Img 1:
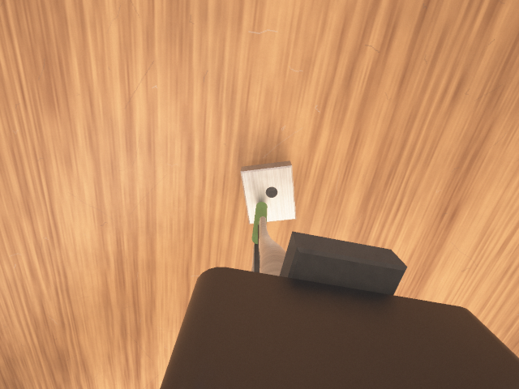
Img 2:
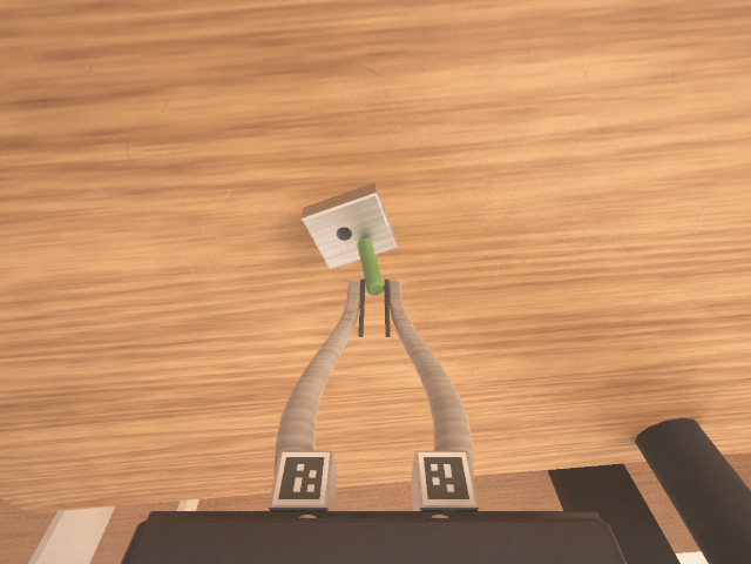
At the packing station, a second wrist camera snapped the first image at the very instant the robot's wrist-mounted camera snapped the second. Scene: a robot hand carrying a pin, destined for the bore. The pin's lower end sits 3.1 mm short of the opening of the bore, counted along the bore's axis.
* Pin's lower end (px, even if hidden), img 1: (261, 206)
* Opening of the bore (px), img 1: (271, 192)
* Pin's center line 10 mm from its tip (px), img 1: (261, 212)
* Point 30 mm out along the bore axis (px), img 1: (273, 208)
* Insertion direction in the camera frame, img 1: [0.01, -0.38, 0.92]
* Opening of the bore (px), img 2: (344, 233)
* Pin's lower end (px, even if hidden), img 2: (364, 243)
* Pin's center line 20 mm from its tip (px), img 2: (369, 263)
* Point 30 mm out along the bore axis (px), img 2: (343, 262)
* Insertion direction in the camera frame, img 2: [-0.05, -0.64, 0.77]
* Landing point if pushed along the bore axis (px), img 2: (364, 241)
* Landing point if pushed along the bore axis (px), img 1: (261, 204)
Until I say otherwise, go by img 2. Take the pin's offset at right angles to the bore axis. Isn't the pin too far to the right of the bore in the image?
Yes
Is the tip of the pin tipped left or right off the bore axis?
Left
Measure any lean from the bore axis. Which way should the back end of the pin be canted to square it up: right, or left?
It should be canted left.
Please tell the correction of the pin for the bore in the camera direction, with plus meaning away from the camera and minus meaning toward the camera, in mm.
-5.3 mm
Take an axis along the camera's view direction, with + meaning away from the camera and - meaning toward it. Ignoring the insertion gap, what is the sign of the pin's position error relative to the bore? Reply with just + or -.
+
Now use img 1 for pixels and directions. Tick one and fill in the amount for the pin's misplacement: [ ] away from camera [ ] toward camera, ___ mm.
Away from camera, 10.6 mm
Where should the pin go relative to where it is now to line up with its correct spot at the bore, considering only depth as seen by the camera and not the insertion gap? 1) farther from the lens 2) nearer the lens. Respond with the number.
2
